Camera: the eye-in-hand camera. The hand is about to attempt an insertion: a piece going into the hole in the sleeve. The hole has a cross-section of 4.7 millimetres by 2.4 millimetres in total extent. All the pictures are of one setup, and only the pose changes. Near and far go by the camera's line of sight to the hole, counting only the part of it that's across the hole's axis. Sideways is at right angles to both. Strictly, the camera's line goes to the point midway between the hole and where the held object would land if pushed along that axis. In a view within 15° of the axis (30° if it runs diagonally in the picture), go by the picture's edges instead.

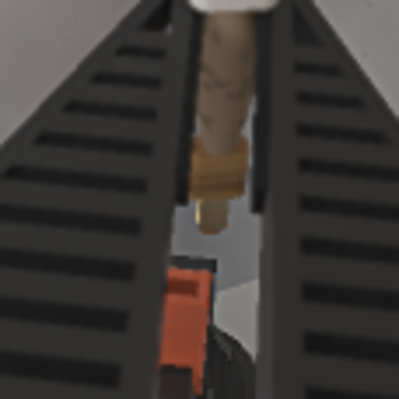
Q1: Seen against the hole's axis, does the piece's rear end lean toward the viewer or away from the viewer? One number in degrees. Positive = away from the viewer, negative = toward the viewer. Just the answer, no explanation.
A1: 0
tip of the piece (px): [210, 232]
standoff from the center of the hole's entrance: 9 mm

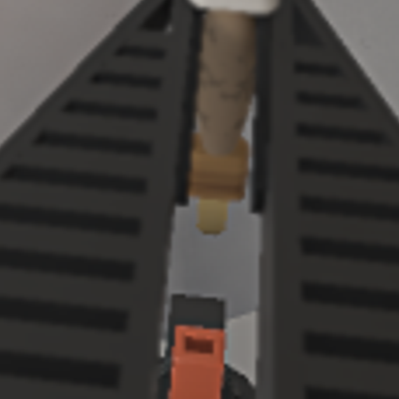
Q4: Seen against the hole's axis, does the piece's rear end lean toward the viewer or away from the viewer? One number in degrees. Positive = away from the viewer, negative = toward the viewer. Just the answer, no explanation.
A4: 0
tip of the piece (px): [210, 232]
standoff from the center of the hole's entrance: 30 mm

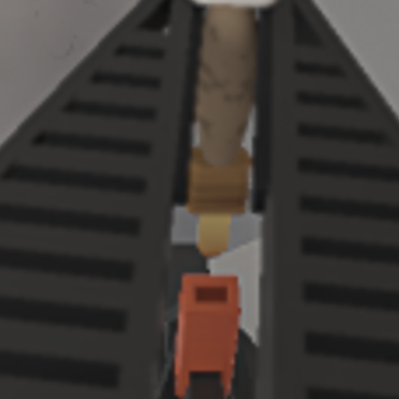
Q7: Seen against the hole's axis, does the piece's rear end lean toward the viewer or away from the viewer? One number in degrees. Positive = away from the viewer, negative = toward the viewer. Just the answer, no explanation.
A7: 7
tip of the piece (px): [211, 253]
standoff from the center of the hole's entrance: 5 mm

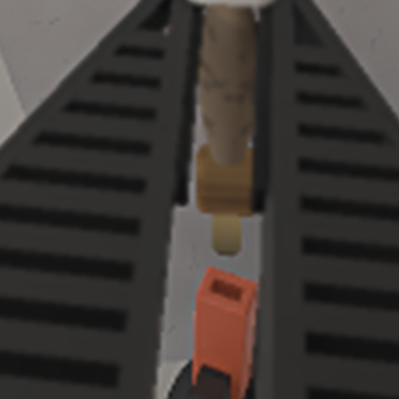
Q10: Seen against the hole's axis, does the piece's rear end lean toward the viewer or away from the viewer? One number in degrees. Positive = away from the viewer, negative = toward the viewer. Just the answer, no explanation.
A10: 2
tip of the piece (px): [226, 253]
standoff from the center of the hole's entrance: 12 mm

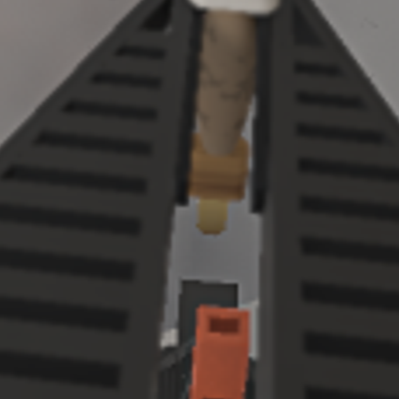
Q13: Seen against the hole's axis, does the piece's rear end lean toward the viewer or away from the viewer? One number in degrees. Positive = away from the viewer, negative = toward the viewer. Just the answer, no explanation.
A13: 0
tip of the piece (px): [210, 232]
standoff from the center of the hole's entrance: 20 mm

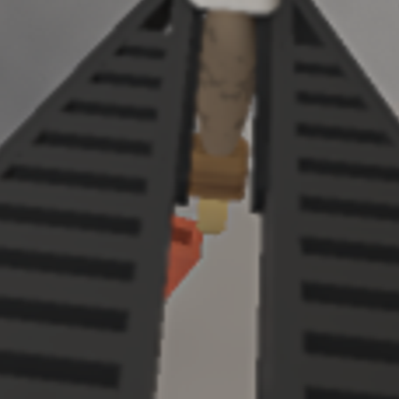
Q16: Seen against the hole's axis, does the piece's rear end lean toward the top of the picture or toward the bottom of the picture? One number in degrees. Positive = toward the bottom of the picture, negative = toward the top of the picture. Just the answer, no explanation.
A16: -12
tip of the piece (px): [210, 232]
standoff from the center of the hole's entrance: 8 mm

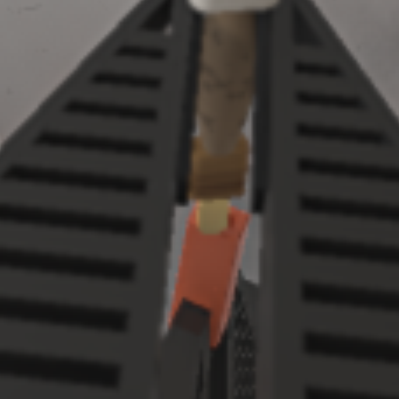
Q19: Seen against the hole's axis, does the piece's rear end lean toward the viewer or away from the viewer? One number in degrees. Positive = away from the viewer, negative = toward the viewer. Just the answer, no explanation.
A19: -8
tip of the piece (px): [210, 232]
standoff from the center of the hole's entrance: 0 mm

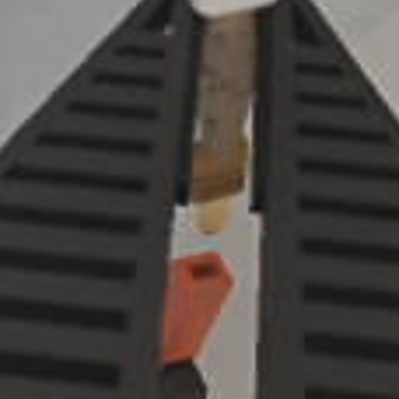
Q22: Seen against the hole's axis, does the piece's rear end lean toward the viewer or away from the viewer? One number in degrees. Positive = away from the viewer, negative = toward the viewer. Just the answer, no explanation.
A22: -15
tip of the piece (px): [210, 232]
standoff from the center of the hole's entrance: 5 mm
